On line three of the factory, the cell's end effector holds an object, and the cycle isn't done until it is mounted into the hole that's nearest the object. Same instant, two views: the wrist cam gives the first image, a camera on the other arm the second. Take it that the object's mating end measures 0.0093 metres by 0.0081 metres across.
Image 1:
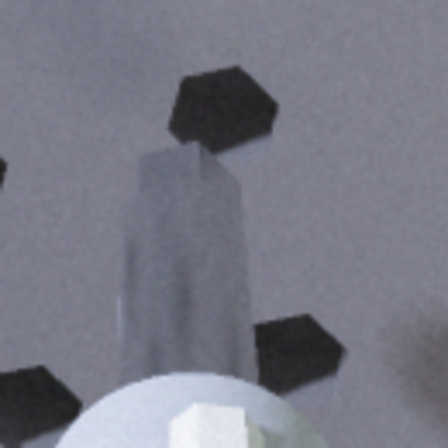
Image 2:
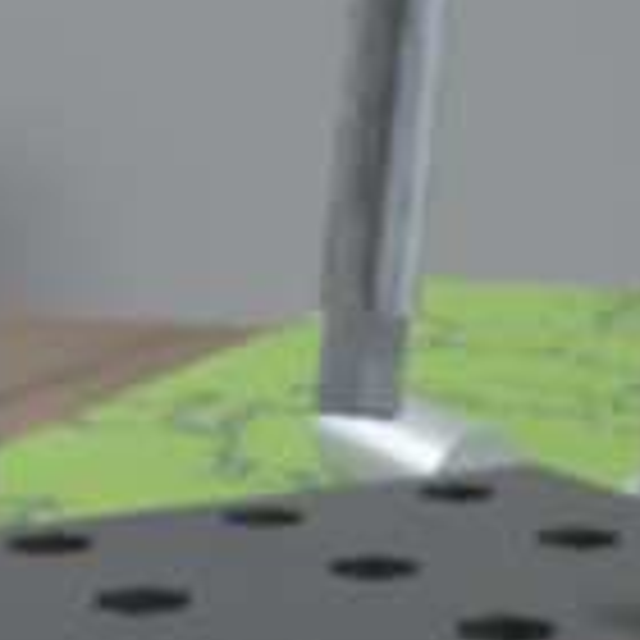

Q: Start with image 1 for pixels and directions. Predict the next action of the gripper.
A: Tilt the object's tail end 6° left and 7° away from the camera, pivoting on its tip. Shift the object 1.5 mm right and 0.9 mm toward the camera. Then slide it straight in.
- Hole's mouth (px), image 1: (223, 117)
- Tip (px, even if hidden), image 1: (182, 193)
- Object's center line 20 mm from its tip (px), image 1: (184, 282)
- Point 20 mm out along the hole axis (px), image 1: (195, 216)
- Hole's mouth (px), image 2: (373, 567)
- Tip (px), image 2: (357, 417)
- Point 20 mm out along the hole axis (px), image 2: (373, 358)
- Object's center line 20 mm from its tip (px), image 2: (379, 205)
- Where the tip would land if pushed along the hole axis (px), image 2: (356, 570)
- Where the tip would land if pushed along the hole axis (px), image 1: (202, 123)
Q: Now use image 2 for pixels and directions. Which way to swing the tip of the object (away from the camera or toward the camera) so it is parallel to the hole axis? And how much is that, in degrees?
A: 7° away
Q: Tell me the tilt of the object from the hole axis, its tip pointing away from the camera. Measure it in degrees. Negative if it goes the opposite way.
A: -7
